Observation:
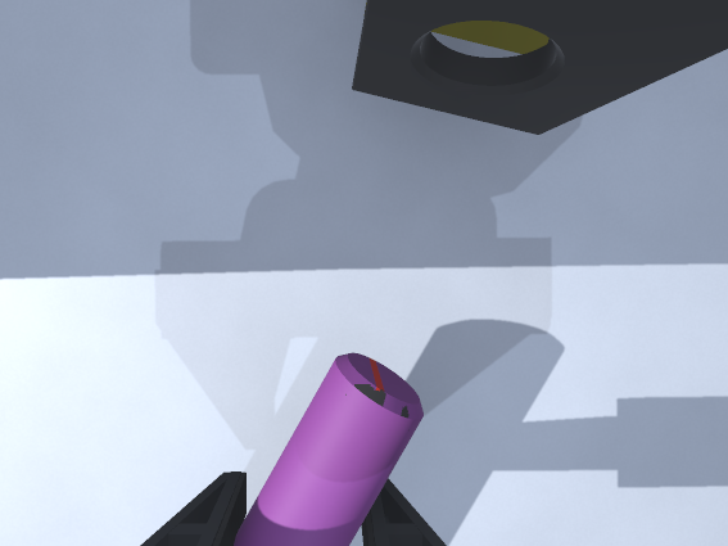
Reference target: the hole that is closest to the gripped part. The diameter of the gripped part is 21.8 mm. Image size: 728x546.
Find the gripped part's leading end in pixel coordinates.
(383, 376)
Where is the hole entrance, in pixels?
(481, 64)
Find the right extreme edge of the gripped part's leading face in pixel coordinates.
(419, 400)
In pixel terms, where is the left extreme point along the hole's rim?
(418, 57)
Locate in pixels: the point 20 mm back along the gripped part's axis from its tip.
(338, 455)
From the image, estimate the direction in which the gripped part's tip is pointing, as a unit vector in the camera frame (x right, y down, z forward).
[0.49, -0.87, -0.02]
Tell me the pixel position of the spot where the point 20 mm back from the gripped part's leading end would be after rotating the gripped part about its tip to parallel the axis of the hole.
(362, 465)
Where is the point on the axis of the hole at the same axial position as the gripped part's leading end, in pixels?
(401, 406)
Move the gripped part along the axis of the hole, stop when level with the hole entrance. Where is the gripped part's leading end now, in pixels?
(450, 90)
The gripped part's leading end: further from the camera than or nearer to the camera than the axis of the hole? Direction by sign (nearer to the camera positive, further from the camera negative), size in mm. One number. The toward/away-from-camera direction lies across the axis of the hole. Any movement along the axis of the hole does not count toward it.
-12
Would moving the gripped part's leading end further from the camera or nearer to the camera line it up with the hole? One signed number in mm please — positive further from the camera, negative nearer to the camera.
-12
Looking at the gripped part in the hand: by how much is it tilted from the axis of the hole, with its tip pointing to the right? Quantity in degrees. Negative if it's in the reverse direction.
16
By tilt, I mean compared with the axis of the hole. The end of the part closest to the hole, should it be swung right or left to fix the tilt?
It should be swung left.
